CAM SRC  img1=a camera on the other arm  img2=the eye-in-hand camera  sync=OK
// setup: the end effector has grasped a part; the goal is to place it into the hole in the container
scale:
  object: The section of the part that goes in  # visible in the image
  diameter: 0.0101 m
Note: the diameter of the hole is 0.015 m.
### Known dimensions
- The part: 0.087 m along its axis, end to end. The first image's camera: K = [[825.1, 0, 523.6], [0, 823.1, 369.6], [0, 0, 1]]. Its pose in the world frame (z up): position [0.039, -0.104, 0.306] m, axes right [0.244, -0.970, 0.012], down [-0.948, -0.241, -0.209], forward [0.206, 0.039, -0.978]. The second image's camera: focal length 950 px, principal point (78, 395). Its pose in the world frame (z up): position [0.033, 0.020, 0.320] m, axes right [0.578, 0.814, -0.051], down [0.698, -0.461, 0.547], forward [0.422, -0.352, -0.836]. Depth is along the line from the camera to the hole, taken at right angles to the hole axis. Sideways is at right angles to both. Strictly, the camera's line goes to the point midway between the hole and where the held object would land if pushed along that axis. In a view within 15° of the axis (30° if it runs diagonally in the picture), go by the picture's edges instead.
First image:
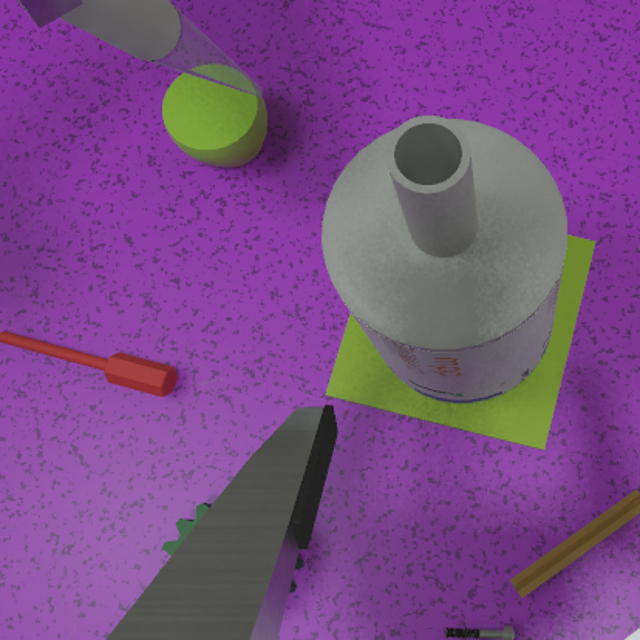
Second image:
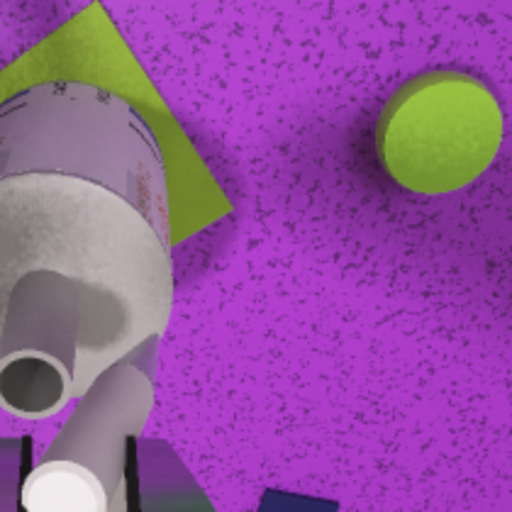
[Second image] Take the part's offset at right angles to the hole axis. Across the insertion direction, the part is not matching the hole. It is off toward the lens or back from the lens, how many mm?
Toward the lens, 23.1 mm.

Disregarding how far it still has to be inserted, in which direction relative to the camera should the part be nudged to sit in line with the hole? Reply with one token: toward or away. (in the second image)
away

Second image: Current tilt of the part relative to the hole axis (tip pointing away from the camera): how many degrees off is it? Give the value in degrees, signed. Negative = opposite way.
+15

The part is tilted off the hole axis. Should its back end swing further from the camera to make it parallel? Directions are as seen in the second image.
Yes

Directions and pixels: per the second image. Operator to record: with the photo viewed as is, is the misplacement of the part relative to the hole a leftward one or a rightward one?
Rightward

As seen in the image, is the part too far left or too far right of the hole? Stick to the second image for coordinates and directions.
Too far right

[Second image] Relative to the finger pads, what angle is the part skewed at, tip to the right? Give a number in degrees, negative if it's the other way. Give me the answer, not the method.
+12

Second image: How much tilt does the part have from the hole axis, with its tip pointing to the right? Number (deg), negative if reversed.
+10

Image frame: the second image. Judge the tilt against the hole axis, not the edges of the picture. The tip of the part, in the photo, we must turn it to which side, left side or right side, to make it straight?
left

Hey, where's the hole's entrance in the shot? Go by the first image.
(428, 153)

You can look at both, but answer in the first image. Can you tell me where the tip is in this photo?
(258, 91)

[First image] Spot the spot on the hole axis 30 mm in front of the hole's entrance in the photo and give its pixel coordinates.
(411, 79)

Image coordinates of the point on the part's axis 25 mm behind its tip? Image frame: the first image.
(199, 56)

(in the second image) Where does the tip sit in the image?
(154, 337)

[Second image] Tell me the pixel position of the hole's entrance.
(30, 385)

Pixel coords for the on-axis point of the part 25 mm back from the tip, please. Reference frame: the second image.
(137, 369)

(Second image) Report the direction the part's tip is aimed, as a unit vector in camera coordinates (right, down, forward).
[0.20, -0.29, 0.94]

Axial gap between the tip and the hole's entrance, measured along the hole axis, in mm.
13.9 mm

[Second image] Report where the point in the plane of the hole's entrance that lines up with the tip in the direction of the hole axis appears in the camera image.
(153, 305)

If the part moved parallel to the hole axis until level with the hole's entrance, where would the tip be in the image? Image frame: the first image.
(276, 124)
